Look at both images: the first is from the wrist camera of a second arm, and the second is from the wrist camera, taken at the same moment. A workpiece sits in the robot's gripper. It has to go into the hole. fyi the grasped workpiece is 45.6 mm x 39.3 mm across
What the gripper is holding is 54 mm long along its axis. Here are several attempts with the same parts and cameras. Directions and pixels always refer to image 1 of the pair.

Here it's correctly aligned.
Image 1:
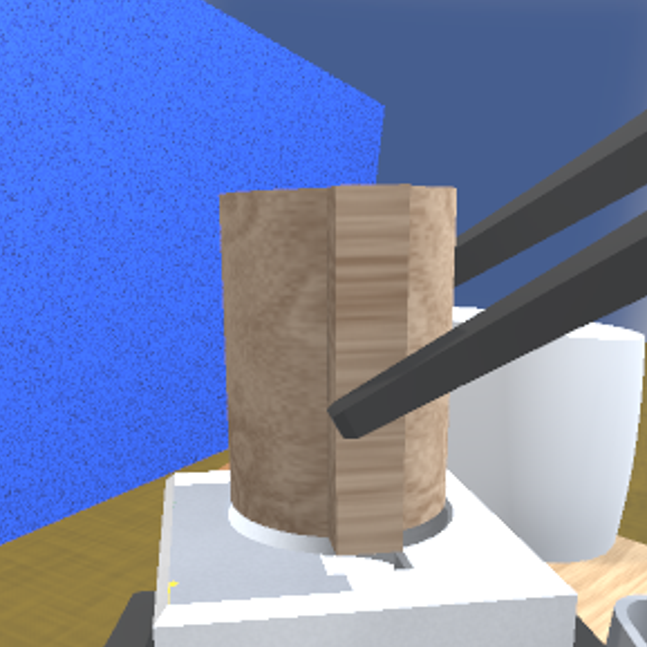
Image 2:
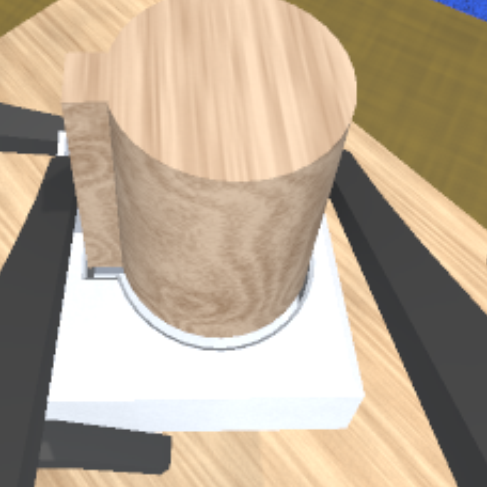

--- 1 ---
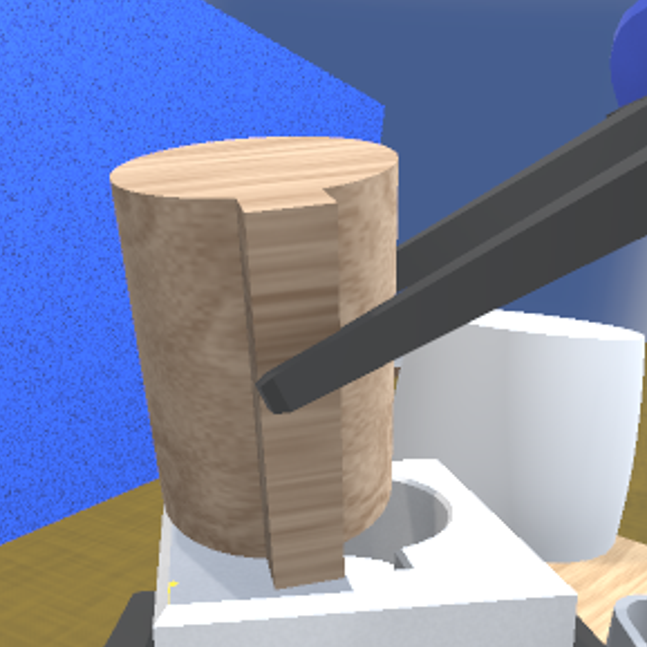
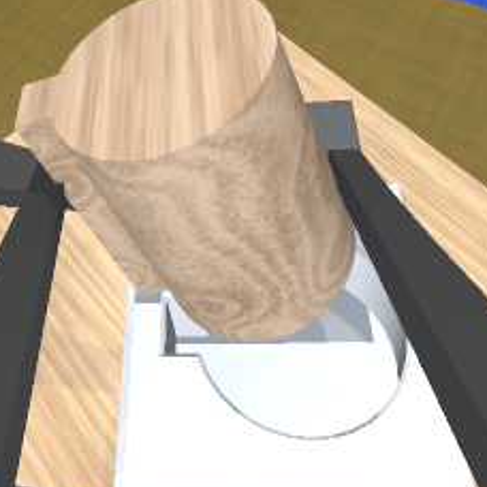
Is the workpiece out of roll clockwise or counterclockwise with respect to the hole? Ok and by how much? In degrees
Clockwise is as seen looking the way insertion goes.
3° counterclockwise

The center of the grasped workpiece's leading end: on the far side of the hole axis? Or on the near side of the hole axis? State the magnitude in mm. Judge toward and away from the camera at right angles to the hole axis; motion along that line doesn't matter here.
8.6 mm to the near side

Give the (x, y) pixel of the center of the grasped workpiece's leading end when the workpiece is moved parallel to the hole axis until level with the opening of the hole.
x=277, y=524

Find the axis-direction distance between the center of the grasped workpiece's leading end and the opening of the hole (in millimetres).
7.6
